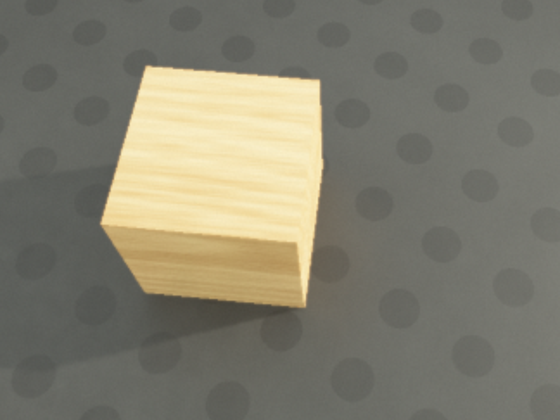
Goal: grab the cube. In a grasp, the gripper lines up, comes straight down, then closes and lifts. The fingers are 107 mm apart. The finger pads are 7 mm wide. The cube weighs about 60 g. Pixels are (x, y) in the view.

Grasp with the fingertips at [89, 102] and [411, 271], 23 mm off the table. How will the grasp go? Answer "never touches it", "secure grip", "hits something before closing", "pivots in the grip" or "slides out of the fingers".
secure grip
